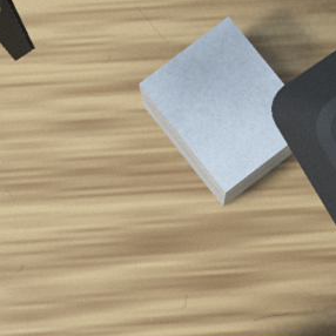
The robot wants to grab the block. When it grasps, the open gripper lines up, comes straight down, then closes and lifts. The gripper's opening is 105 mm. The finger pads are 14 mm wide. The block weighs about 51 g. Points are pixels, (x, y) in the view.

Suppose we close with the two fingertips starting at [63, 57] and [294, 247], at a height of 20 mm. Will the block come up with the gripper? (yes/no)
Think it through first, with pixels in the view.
Way in: clear.
The fingers overlap it by 10 mm from their tips.
They meet a corner or a slope.
That's too steep for friction to hold.
Answer: no
